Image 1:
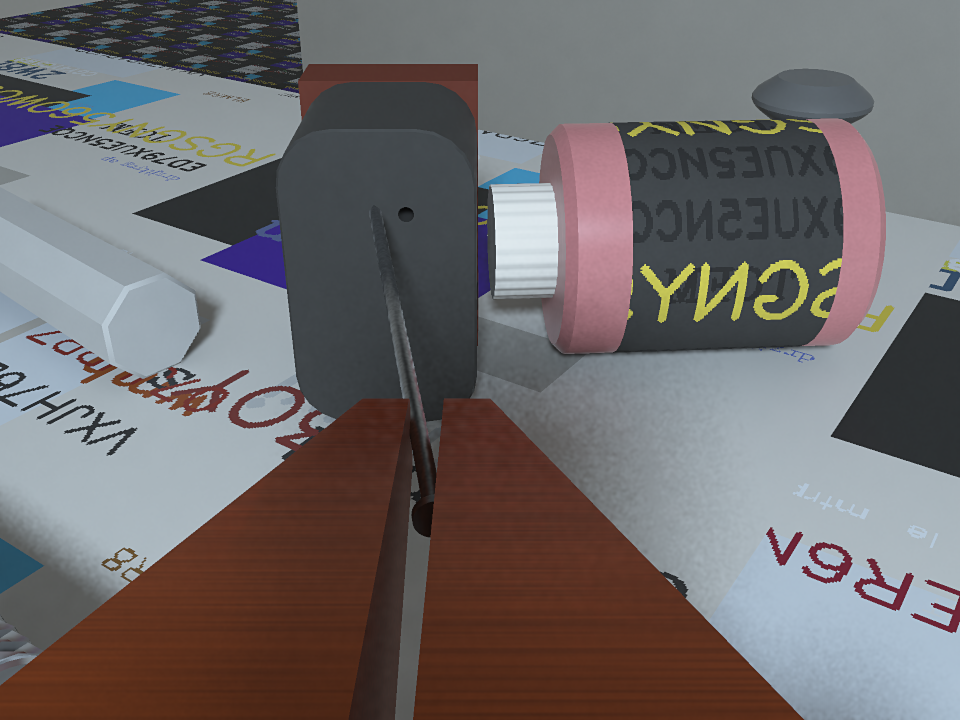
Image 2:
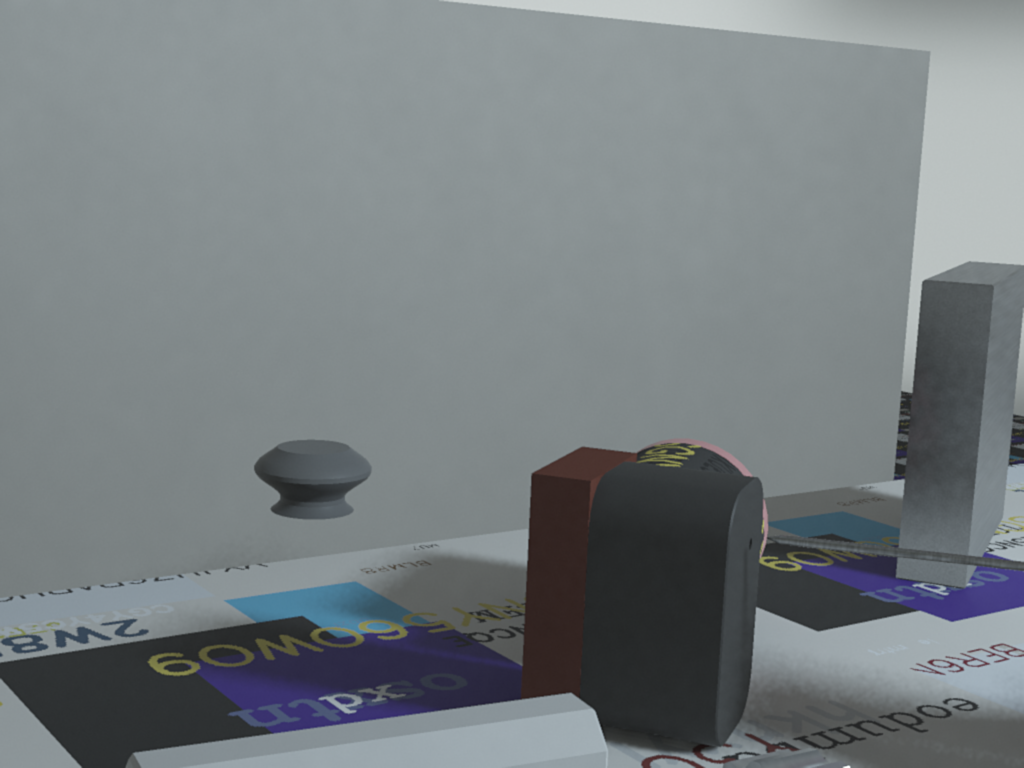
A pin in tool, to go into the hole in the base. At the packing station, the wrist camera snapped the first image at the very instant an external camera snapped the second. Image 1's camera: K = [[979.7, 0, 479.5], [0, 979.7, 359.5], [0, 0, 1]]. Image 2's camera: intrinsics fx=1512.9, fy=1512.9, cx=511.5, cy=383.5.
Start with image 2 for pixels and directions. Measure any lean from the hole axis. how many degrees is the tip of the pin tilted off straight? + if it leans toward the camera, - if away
+9°
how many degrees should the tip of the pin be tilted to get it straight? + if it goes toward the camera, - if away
-9°
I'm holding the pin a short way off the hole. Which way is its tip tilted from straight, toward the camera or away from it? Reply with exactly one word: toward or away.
toward
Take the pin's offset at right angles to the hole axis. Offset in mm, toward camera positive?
5.4 mm
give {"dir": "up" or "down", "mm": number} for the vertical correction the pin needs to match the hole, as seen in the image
{"dir": "down", "mm": 1.8}
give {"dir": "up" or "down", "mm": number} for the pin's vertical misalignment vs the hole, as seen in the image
{"dir": "up", "mm": 1.8}
